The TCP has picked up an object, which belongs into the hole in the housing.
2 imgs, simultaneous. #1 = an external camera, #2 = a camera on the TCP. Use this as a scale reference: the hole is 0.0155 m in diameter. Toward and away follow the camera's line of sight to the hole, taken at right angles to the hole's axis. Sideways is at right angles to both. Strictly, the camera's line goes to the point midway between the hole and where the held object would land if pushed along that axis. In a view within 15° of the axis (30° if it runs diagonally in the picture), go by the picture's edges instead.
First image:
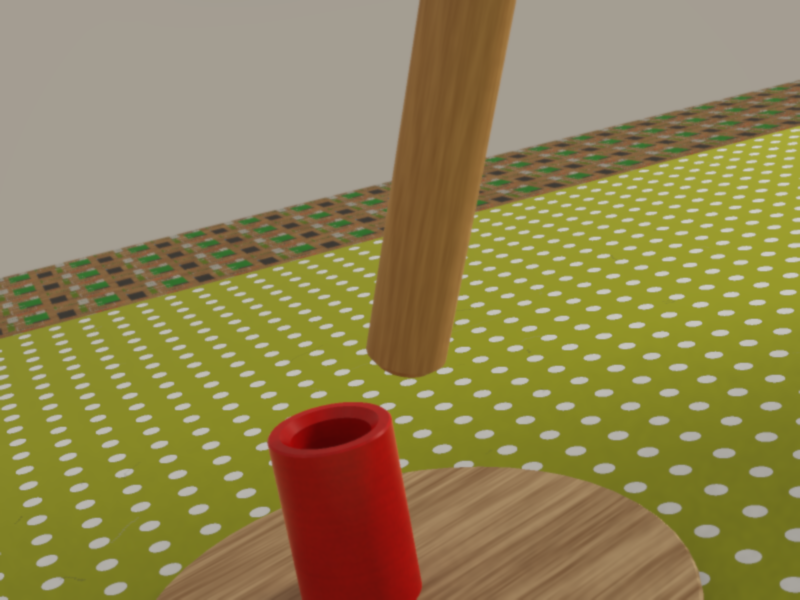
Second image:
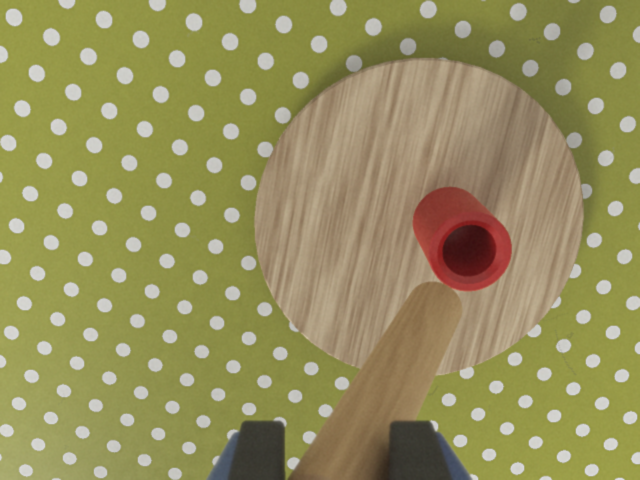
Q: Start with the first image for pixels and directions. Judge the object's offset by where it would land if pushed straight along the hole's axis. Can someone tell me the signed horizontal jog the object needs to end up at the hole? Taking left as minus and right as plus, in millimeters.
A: -16 mm

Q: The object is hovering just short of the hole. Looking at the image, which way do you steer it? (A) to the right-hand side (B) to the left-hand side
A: B

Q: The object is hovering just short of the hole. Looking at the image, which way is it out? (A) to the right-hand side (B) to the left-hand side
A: A

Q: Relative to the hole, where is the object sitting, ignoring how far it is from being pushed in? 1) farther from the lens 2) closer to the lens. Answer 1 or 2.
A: 1

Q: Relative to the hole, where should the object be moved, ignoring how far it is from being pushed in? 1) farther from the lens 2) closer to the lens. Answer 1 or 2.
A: 2

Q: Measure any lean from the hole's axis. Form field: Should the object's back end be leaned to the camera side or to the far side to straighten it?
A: The back end should be leaned 13.0° to the far side.

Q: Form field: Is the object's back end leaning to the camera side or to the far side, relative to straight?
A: The back end leans 13.0° to the camera side.

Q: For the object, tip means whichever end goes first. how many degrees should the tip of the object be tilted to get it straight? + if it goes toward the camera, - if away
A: +13.0°

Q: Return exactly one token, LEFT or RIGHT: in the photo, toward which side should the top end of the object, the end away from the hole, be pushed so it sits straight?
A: LEFT
